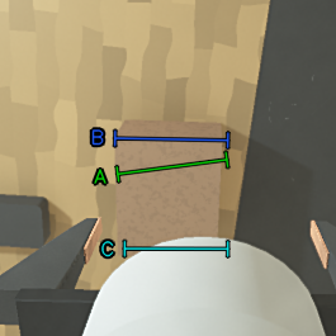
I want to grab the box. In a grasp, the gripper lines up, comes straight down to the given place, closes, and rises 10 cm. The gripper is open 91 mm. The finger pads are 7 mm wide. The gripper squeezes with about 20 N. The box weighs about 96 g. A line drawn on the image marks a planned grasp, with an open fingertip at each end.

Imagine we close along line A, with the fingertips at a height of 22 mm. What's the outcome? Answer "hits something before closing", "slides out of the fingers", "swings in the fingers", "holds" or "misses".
holds
